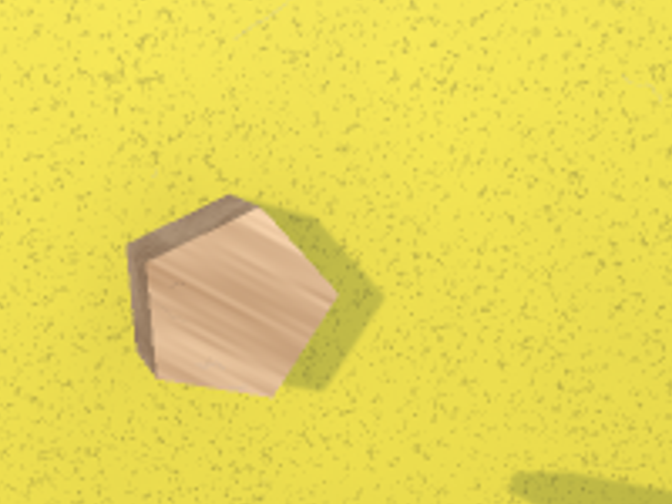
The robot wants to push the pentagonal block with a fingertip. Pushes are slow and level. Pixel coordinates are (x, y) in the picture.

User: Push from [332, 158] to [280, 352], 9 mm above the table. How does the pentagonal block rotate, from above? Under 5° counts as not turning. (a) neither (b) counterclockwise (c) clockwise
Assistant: c
